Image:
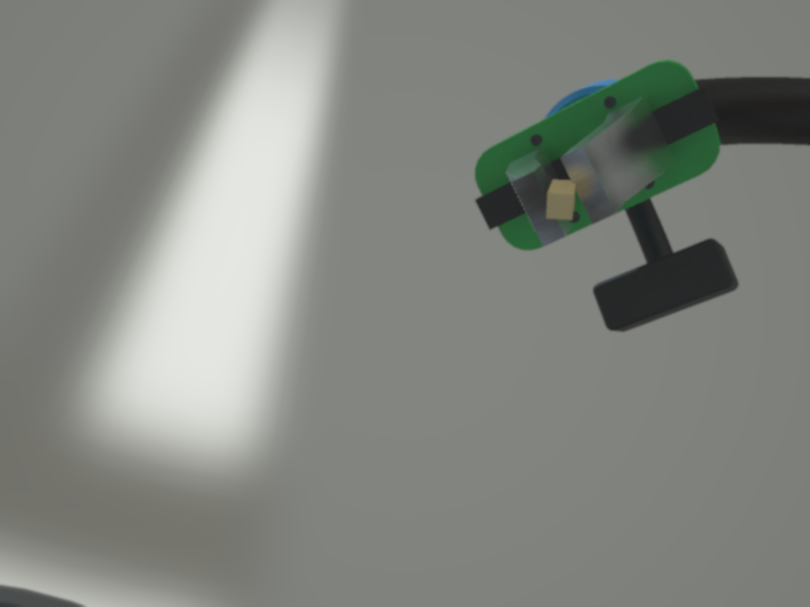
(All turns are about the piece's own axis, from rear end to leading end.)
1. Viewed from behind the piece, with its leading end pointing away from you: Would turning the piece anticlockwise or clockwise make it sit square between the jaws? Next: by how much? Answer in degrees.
29° clockwise
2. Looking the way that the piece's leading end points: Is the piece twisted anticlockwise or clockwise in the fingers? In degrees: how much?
29° anticlockwise
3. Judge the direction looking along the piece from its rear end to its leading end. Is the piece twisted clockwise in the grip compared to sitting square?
no
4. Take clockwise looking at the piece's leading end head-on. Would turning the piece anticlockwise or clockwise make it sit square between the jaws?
anticlockwise
